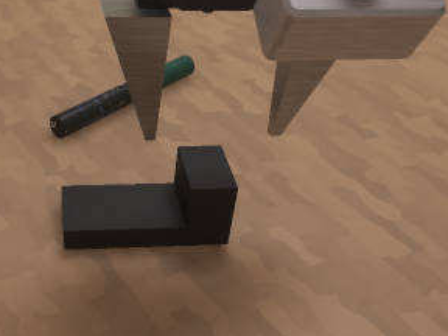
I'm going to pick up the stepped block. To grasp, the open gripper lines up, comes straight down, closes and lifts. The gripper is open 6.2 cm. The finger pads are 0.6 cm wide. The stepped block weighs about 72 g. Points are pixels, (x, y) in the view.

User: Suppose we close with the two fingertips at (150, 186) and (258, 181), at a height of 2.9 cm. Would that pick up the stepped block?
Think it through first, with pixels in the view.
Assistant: Way in: clear.
The fingers overlap it by 1.0 cm from their tips.
Width at the pads: 2.4 cm
Once gripped, the pads press on it head-on.
Weight: about 72 g
Center of mass: (163, 204), 2.3 cm horizontally from the middle of where it's gripped
The pads can hold that.
Answer: Yes.
